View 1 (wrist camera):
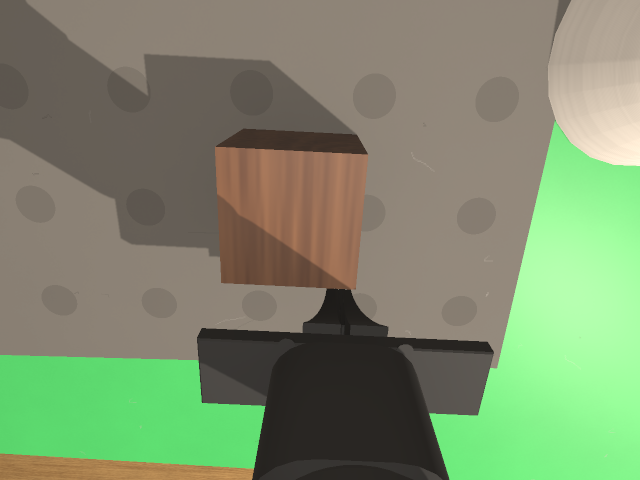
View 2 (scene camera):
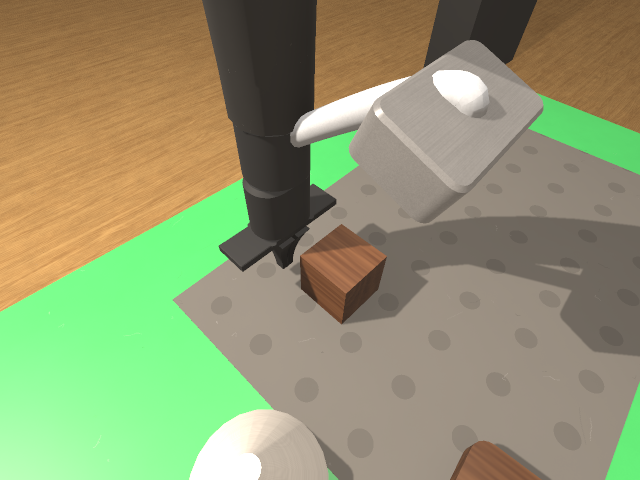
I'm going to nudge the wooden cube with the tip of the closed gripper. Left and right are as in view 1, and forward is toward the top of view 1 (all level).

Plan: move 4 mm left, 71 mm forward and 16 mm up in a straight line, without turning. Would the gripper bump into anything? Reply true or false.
true
